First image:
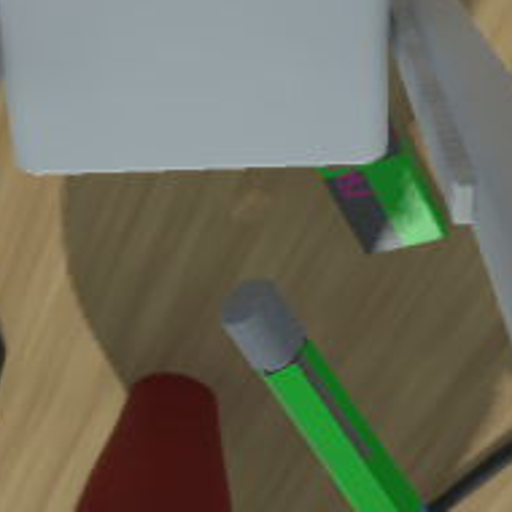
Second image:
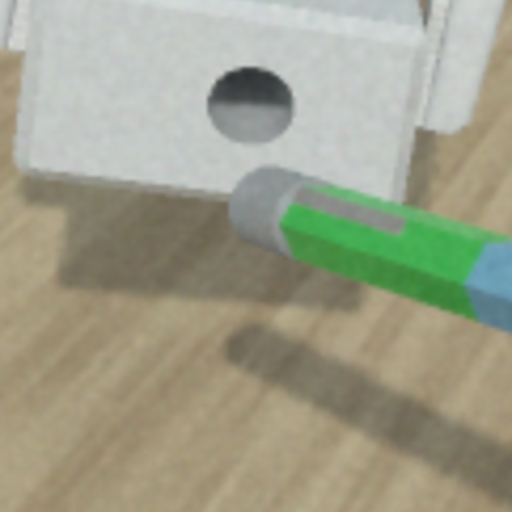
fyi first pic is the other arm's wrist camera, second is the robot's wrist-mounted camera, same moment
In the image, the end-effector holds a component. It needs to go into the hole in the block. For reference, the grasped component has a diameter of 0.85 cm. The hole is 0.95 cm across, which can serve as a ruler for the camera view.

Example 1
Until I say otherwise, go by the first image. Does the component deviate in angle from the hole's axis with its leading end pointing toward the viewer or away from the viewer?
away
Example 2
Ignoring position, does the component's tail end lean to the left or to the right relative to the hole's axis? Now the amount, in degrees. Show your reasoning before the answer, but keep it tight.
Leading end at (242, 295)
30 mm back along its center line: (360, 465)
If it were straight, that would be at (250, 456)
The difference has a component of 106.4 px to the right
At about 7.17 px/mm, that's 106.4 / 7.17 = 14.8 mm
Its tail end leans asin(14.8 / 30) = 30° that way, so its leading end points to the left
=> right, 30°
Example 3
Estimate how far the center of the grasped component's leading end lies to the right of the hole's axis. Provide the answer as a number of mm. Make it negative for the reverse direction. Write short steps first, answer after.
Leading end at (242, 295), hole at (224, 115)
Gap along the axis ≈ 29.6 mm
Pushed straight in, it lands at (233, 111)
Its miss has a component of 9.0 px to the right
Scale that way ≈ 8.17 px/mm
Offset = 9.0 / 8.17 = 1.1 mm
=> 1.1
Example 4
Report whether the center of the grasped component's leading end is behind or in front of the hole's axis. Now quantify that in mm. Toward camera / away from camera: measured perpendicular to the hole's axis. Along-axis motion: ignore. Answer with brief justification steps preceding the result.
The first image: leading end at (242, 295), hole at (224, 115)
The second image: leading end at (261, 204), hole at (251, 106)
Let g be the gap along the axis, d the offset away from the first image's camera, and s the offset to the right in the first image
s ≈ 1.1 mm
In the first image it looks 23.6 mm out along the axis: 0.81 g - 0.59 d = 23.6
In the second image it looks 10.1 mm out along the axis: 0.31 g + 0.94 d + 0.15 s = 10.1
Solving: g = 29.7 mm, d = 0.8 mm
=> behind, 0.8 mm
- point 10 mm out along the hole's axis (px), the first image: (228, 180)
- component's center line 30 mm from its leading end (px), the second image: (440, 262)
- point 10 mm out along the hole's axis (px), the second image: (251, 134)
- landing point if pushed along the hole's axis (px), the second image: (260, 113)
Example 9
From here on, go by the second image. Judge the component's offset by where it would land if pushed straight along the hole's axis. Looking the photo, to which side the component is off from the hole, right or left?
Right
